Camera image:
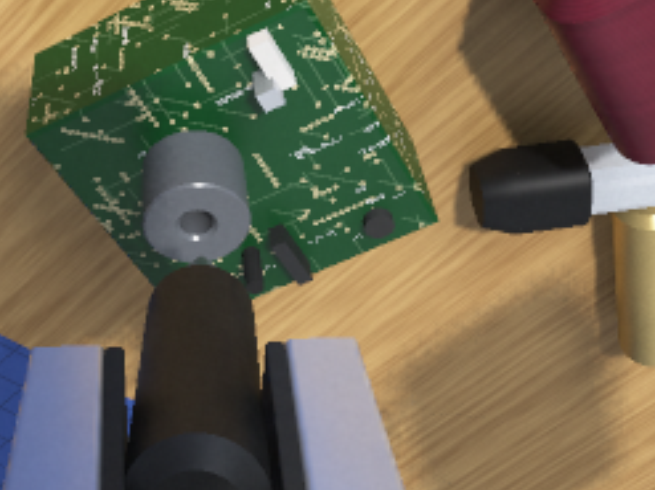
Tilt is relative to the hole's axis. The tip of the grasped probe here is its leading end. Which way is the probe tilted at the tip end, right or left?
Right

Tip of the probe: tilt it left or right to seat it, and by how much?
Left by 1.9°

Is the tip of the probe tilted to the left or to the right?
The tip is tilted to the right.

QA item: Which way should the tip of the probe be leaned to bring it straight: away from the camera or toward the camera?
The tip should be leaned 26.2° toward the camera.

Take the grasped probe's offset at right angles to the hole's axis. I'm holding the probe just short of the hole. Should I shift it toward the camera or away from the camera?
I should shift it away from the camera.
